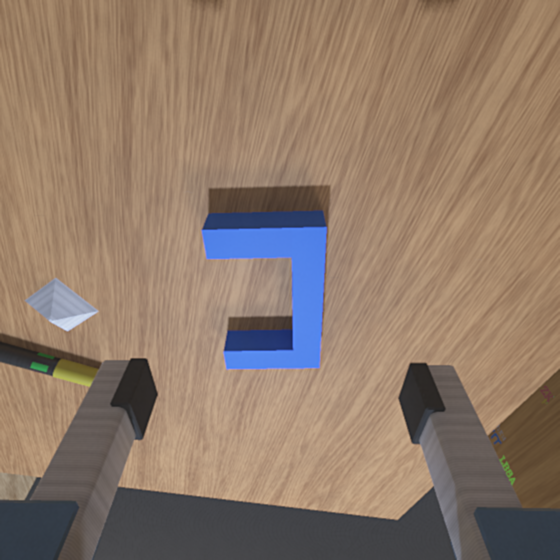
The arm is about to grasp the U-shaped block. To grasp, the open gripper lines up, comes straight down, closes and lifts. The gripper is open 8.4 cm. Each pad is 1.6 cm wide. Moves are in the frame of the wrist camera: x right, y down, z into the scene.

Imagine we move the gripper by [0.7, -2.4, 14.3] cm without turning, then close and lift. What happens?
It's held firmly, and lifts cleanly.
